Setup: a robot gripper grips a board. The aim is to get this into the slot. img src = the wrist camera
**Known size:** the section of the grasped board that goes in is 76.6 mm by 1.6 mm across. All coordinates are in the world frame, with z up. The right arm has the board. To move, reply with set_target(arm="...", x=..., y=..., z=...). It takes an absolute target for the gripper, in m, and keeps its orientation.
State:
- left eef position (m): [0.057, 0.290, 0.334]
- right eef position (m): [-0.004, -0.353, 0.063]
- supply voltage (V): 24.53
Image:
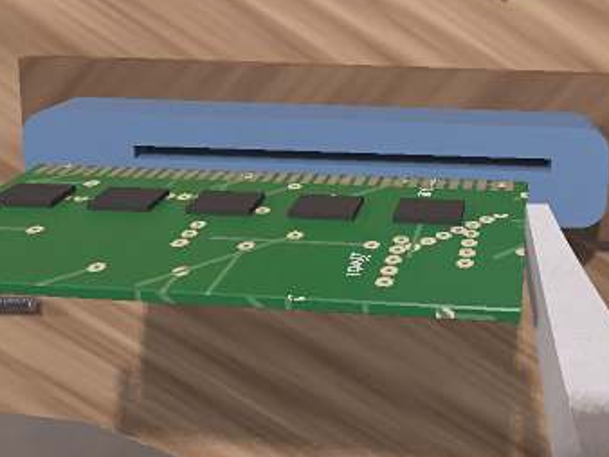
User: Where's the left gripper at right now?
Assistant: [0.057, 0.290, 0.334]
